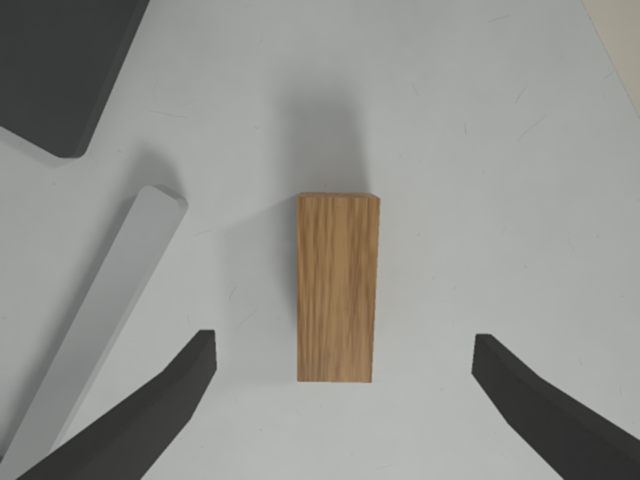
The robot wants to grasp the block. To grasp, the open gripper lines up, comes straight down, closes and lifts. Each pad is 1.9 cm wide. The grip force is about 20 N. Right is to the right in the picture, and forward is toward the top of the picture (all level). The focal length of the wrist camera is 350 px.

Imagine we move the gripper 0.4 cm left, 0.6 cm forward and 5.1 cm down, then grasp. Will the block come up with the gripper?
Yes

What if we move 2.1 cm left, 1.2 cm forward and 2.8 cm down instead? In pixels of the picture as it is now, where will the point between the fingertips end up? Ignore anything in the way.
(298, 300)

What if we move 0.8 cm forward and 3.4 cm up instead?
(351, 384)
